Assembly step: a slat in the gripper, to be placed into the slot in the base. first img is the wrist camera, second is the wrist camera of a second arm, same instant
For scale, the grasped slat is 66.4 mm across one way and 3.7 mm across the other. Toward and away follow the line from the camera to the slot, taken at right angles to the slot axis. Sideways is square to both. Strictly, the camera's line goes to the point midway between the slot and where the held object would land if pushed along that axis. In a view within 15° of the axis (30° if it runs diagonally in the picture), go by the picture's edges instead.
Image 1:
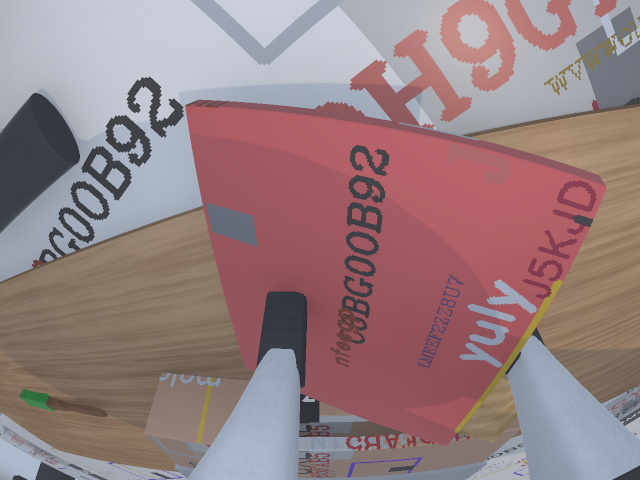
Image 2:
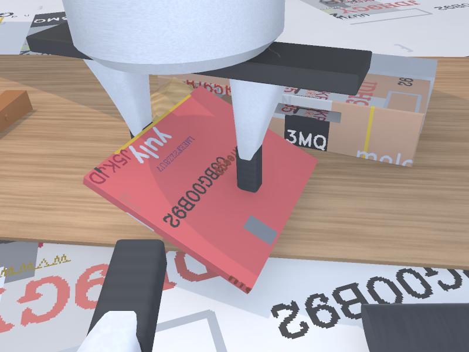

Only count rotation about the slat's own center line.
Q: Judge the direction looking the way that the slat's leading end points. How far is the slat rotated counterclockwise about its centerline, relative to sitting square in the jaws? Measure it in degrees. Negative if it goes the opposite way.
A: -26

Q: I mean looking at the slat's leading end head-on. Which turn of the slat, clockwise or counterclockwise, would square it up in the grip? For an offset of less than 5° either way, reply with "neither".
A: clockwise

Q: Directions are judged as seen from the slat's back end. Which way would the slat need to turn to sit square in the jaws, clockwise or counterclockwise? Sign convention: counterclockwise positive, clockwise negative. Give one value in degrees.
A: 26

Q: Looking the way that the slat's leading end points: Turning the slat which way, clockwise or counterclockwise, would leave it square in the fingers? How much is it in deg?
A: 26° counterclockwise
